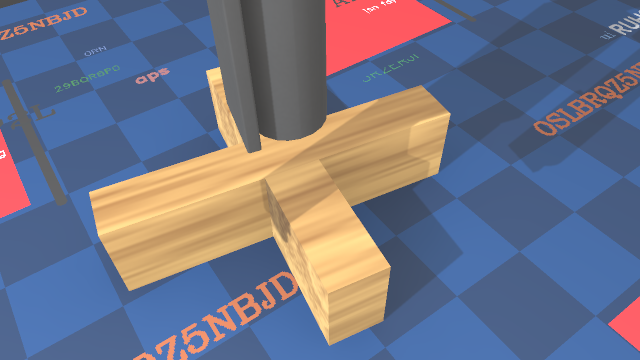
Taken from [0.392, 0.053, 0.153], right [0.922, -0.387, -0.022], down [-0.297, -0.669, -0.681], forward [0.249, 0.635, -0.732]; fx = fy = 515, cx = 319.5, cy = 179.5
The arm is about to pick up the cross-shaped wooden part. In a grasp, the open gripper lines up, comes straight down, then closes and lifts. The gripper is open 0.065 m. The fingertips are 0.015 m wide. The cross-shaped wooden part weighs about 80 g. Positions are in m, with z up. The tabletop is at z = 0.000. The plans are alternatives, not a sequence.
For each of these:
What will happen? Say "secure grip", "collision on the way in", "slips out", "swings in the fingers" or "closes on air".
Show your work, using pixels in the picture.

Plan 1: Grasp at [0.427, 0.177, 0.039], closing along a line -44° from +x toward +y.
Open fingertips: [195, 112] and [374, 157]
Their height above the table: 0.039 m
Way in: clear.
Between the pads: nothing. They close 0.007 m short of it.
Answer: closes on air

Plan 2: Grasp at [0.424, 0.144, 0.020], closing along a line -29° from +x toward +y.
Open fingertips: [209, 236] and [414, 252]
Their height above the table: 0.020 m
Way in: a finger hits the cross-shaped wooden part at [157, 215].
Answer: collision on the way in

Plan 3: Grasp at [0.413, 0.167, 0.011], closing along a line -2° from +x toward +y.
Open fingertips: [166, 249] and [343, 194]
Their height above the table: 0.011 m
Way in: a finger hits the cross-shaped wooden part at [373, 141].
Answer: collision on the way in

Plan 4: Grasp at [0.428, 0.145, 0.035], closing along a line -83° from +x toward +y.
Open fingertips: [271, 143] and [381, 290]
Their height above the table: 0.035 m
Way in: clear.
Between the pads: nothing. They close 0.004 m short of it.
Answer: closes on air
